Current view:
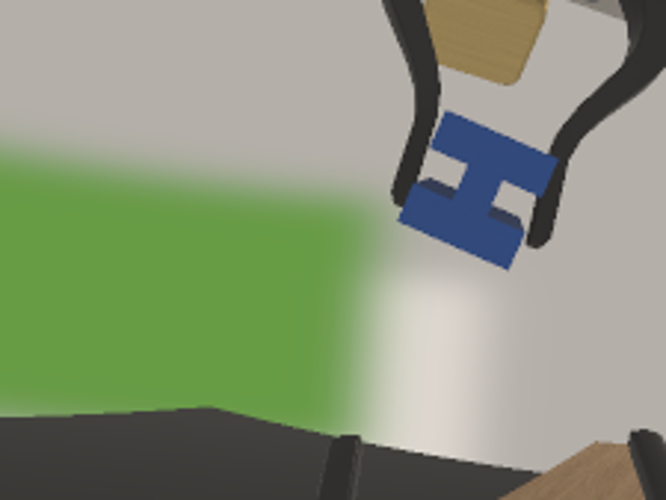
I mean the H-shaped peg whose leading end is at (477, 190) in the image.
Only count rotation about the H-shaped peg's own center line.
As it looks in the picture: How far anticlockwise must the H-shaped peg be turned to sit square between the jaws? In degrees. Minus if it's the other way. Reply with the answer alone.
6.1
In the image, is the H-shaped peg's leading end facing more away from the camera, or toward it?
Toward
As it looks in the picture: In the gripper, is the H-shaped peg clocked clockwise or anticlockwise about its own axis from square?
Clockwise
